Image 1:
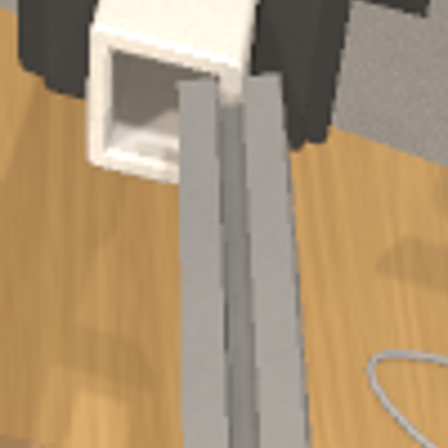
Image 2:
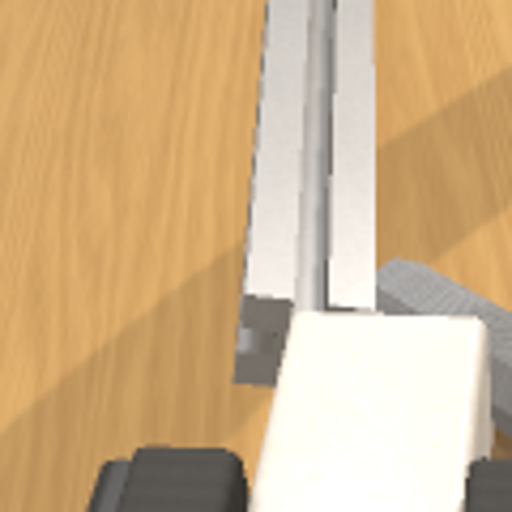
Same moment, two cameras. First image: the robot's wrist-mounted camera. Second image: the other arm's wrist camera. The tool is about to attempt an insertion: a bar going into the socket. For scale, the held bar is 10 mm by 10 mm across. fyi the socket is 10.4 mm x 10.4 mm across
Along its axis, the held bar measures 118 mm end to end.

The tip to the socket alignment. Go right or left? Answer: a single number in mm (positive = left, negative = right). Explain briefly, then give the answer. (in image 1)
Tip at (236, 125), socket at (162, 116)
Gap along the axis ≈ 1.3 mm
Pushed straight in, it lands at (237, 118)
Its miss has a component of 74.8 px right
Scale that way ≈ 10.27 px/mm
Offset = 74.8 / 10.27 = 7.3 mm
So: 7.3
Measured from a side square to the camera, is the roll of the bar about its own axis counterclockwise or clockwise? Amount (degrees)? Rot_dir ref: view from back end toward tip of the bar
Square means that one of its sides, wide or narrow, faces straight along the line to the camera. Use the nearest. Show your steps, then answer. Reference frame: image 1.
Across its tip, its midline runs from (187, 129) to (285, 121)
Square to the camera, that would run from (186, 124) to (285, 126)
So it's rolled about 6° counterclockwise
So: Counterclockwise, 6°
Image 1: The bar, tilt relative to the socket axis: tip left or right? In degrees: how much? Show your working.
Tip at (236, 125)
30 mm back along its center line: (245, 323)
If it were straight, that would be at (202, 313)
The difference has a component of 44.2 px right
At about 11.33 px/mm, that's 44.2 / 11.33 = 3.9 mm
Its back end leans asin(3.9 / 30) = 7° that way, so its tip points left
So: Left, 7°
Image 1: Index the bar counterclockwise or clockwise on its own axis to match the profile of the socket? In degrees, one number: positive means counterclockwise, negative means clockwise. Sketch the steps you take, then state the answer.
Across its tip, its midline runs from (187, 129) to (285, 121)
Matched to the socket, that would run from (186, 116) to (285, 133)
So it's rolled about 15° counterclockwise
So: -15
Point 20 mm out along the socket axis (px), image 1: (134, 236)
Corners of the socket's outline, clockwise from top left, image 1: (112, 53), (218, 80), (208, 175), (108, 151)
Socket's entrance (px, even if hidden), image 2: (397, 378)
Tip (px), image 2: (303, 347)
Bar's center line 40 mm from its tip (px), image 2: (315, 59)
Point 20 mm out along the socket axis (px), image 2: (422, 214)
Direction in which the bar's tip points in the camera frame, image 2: [0.10, 0.75, -0.66]
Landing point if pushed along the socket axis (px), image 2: (300, 359)
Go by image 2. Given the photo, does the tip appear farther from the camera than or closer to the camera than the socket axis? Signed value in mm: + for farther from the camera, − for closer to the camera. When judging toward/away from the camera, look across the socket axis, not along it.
0.0
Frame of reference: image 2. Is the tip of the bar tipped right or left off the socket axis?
Right
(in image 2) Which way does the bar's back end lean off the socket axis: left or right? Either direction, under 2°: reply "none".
Left
